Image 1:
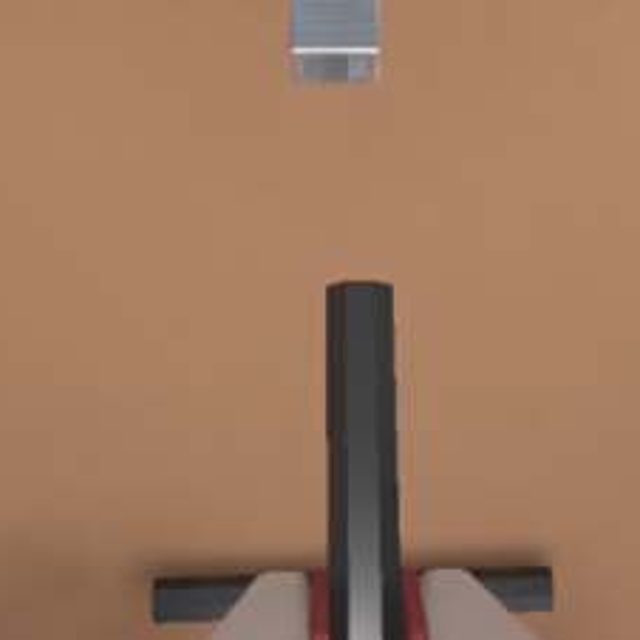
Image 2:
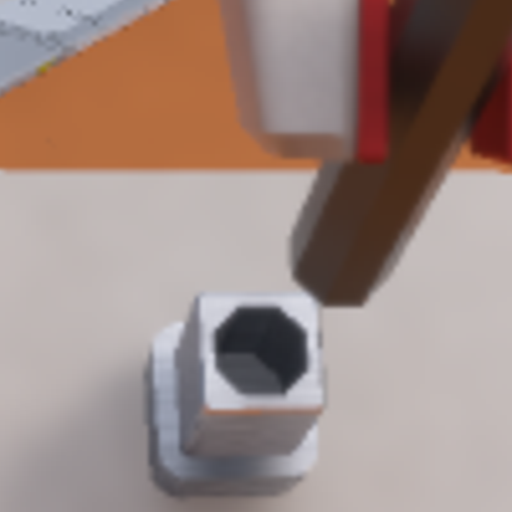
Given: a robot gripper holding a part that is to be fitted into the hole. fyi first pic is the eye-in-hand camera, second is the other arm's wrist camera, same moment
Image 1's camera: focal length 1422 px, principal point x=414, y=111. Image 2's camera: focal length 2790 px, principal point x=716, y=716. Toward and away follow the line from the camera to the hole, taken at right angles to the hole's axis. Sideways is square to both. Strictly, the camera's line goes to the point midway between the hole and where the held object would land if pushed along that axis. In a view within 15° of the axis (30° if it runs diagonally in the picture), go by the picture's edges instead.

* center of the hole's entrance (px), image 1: x=334, y=68
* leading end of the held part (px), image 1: x=359, y=289
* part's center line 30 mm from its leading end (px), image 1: x=363, y=563
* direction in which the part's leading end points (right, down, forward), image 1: [-0.03, -0.92, 0.39]
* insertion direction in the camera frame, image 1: [-0.02, -0.94, 0.34]
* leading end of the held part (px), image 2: x=339, y=258
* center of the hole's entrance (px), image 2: x=261, y=351
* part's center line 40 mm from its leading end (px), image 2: x=434, y=66
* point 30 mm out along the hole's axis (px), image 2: x=308, y=261
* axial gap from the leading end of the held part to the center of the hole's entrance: 27.5 mm
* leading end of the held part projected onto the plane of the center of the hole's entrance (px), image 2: x=292, y=341
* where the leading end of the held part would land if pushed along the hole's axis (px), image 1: x=358, y=66
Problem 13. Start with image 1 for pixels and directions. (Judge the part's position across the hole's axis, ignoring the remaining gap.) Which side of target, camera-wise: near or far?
Near.
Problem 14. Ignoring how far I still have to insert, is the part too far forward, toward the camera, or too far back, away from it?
It's too far forward.
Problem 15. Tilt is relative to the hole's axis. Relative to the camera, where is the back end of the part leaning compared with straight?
Toward the camera
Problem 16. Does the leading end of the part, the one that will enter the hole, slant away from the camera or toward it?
away
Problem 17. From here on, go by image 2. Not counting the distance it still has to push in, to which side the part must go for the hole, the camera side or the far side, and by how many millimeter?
To the camera side, 2.2 mm.
